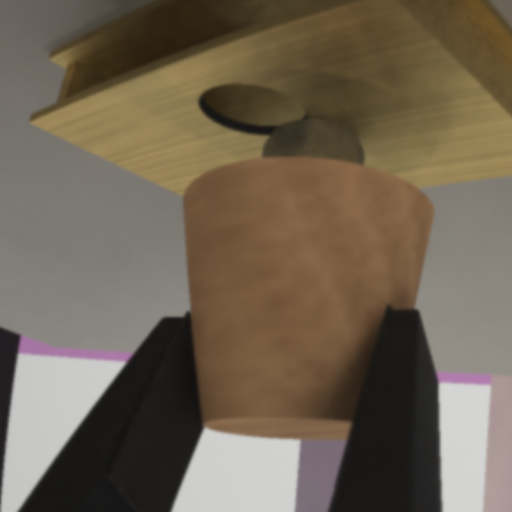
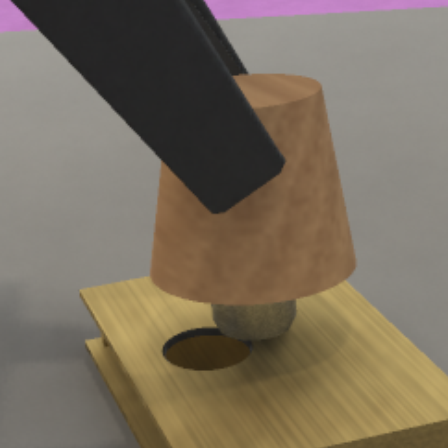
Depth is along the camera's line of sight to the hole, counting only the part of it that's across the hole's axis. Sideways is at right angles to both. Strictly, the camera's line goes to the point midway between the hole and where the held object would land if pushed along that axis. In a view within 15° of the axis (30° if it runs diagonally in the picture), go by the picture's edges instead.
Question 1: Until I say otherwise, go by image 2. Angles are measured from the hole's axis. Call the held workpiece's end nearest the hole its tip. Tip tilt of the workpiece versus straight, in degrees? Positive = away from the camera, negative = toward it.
-4°
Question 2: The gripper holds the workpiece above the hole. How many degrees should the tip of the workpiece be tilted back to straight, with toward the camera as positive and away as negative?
-4°
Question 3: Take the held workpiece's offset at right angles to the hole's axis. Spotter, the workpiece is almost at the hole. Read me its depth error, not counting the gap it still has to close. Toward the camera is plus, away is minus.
-7 mm
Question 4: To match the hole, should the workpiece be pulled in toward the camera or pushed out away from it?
Pulled in
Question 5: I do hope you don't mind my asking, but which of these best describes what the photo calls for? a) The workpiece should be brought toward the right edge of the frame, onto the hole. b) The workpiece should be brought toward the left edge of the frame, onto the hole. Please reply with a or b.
b
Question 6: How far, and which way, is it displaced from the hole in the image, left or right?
10 mm right
